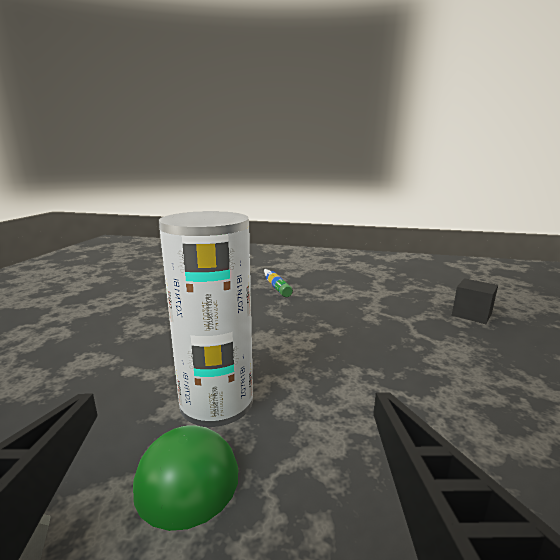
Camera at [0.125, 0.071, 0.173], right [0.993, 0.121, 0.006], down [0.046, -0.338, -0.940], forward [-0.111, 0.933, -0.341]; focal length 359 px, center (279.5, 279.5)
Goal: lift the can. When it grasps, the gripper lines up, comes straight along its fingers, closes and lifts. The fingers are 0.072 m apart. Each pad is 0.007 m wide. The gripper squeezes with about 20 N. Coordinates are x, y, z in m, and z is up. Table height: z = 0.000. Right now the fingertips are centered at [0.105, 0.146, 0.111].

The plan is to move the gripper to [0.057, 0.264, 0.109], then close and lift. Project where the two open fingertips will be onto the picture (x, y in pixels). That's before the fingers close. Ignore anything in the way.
[139, 266] and [263, 266]

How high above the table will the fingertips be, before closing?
0.109 m

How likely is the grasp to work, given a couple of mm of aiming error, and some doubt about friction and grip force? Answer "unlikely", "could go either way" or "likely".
unlikely

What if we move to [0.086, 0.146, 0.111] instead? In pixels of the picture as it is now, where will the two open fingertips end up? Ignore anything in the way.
[27, 398] and [301, 397]

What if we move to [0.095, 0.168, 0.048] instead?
[132, 502] and [323, 501]

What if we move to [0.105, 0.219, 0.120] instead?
[192, 277] and [355, 277]

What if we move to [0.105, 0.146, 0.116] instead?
[92, 388] and [376, 387]
